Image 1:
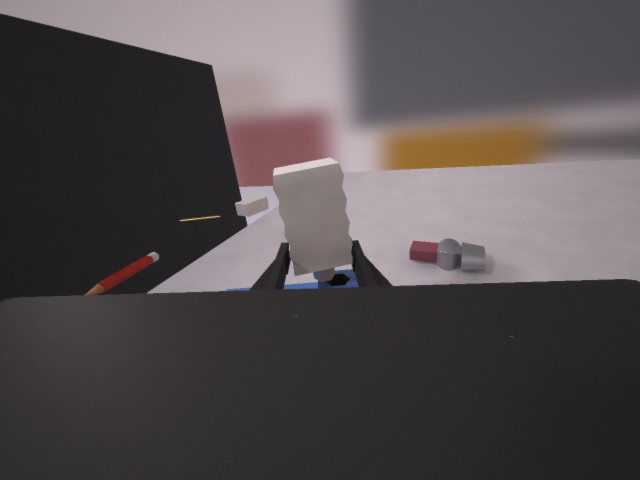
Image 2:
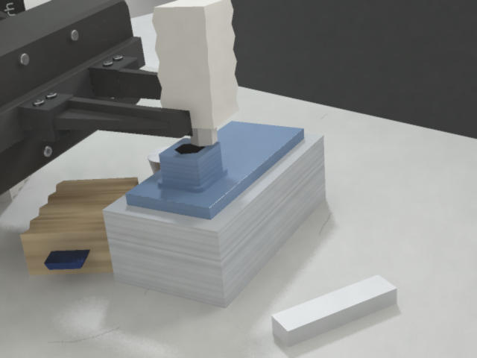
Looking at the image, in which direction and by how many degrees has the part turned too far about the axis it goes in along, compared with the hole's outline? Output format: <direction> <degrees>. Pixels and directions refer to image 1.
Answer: counterclockwise 9
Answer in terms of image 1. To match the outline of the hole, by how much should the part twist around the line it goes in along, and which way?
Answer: Clockwise, 9°.
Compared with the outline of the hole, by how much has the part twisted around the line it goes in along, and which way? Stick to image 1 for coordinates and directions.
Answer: Anticlockwise, 9°.
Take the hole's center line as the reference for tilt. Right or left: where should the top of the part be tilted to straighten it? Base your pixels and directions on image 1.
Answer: right
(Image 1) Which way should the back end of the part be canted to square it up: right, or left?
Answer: It should be canted right.
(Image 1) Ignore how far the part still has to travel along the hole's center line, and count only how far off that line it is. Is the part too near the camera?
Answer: No
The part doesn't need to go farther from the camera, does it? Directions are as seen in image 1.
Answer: No, it doesn't.
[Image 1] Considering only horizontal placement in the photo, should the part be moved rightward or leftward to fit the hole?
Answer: It should be moved rightward.
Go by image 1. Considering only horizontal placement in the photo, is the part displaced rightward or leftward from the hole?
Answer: It's displaced leftward.
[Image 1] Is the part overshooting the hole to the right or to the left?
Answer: left
